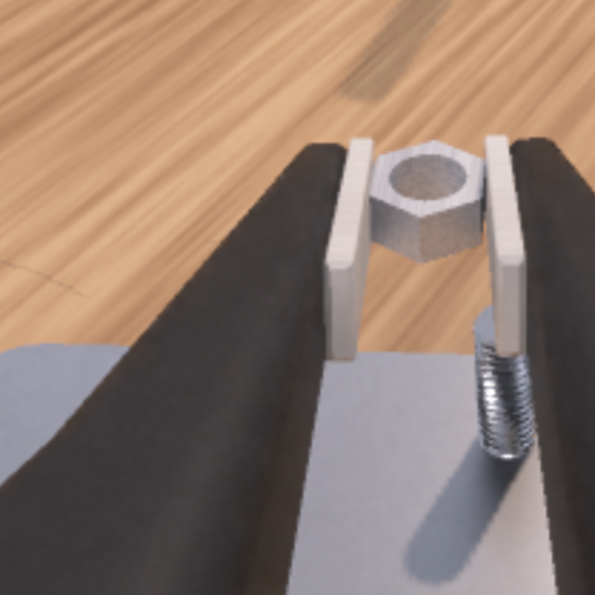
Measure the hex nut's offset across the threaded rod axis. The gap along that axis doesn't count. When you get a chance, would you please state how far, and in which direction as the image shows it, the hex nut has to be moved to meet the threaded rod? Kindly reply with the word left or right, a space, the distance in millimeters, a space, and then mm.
right 6.4 mm
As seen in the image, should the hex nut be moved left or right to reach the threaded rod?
Right
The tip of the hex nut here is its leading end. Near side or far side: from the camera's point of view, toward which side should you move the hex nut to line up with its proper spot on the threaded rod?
Far side
